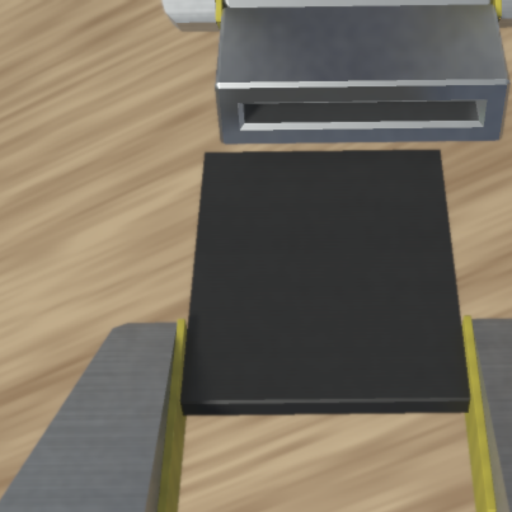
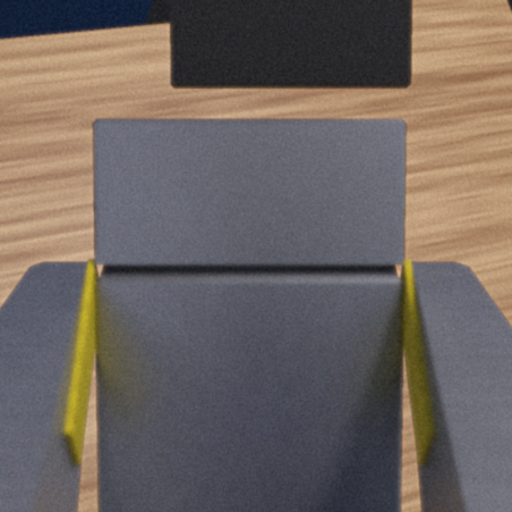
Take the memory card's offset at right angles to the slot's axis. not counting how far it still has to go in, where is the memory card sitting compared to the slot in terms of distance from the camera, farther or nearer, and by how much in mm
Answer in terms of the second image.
farther, 2 mm

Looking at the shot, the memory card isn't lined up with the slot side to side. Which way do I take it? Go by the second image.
Left

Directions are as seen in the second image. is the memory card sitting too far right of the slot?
yes
